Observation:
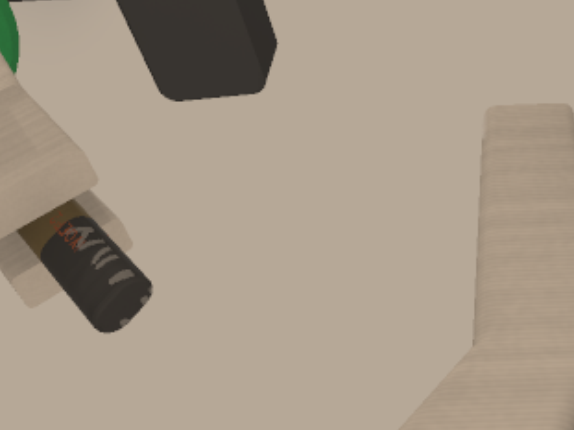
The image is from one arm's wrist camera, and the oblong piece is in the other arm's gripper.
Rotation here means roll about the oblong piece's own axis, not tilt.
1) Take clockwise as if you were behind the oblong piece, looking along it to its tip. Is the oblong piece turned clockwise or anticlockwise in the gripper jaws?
clockwise
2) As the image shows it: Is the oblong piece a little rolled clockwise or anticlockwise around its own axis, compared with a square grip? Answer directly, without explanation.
anticlockwise
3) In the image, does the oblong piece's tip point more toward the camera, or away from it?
toward
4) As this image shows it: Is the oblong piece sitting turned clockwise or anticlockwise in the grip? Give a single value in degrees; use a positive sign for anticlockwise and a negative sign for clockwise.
22
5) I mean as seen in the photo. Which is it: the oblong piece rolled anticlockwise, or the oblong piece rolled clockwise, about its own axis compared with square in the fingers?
anticlockwise
